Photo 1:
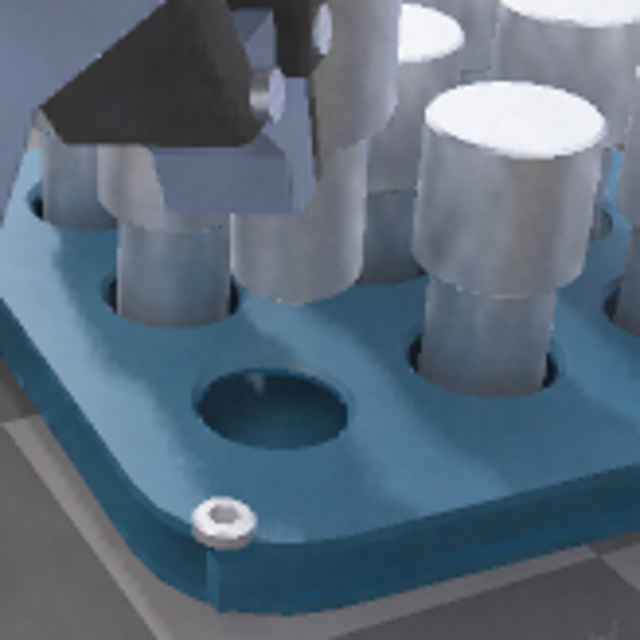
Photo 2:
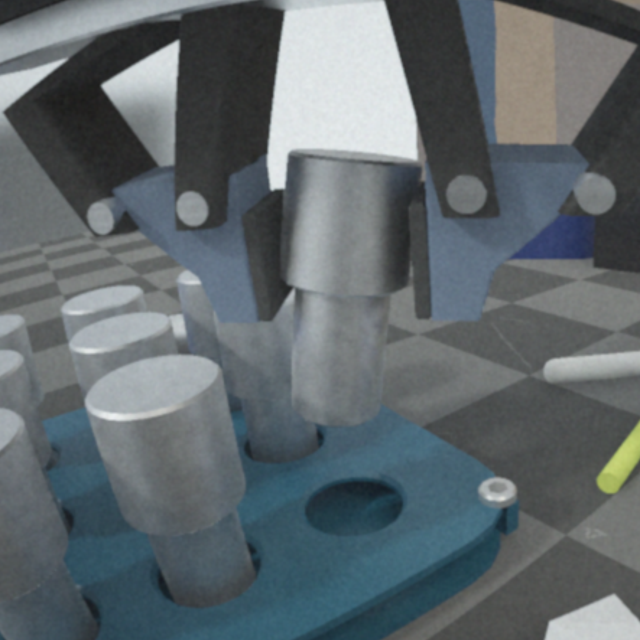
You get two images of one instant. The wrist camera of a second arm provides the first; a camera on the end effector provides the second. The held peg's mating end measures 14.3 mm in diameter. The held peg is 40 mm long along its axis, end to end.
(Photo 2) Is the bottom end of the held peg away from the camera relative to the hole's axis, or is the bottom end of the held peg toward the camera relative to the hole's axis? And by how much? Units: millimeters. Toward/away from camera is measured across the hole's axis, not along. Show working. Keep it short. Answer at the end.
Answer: Photo 2: leading end at x=335, y=408, hole at x=353, y=501
Photo 1: leading end at x=295, y=268, hole at x=273, y=402
Let g be the gap along the axis, d the offset away from photo 2's camera, and s the offset to the right in photo 2
s ≈ -0.8 mm
In photo 2 it looks 15.1 mm out along the axis: 0.8 g + 0.6 d = 15.1
In photo 1 it looks 1.5 mm across the axis (right is positive): 1.0 d + 0.03 s = 1.5
Solving: g = 17.7 mm, d = 1.5 mm
Answer: Away, 1.5 mm

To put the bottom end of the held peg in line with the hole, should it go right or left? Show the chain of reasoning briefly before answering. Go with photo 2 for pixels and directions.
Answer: Leading end at x=335, y=408, hole at x=353, y=501
Gap along the axis ≈ 17.6 mm
Pushed straight in, it lands at x=347, y=496
Its miss has a component of 4.4 px left
Scale that way ≈ 5.73 px/mm
Offset = 4.4 / 5.73 = 0.8 mm
Answer: Right

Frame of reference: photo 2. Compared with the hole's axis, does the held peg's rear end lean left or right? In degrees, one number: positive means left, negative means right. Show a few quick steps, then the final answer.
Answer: Leading end at x=335, y=408
30 mm back along its center line: x=348, y=221
If it were straight, that would be at x=317, y=220
The difference has a component of 31.3 px right
At about 6.98 px/mm, that's 31.3 / 6.98 = 4.5 mm
Its rear end leans asin(4.5 / 30) = 9° that way, so its leading end points left
Answer: -9
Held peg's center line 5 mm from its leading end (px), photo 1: x=296, y=232
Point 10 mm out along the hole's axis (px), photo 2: x=346, y=452
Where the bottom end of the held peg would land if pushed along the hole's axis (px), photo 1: x=286, y=399
